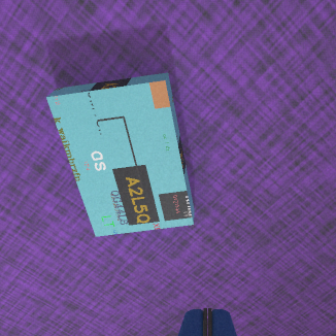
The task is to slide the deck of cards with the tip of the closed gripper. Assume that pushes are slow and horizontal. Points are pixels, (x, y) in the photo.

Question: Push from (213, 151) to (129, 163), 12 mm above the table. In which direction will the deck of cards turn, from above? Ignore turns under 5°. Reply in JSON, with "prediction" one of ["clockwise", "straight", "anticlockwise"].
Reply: {"prediction": "straight"}
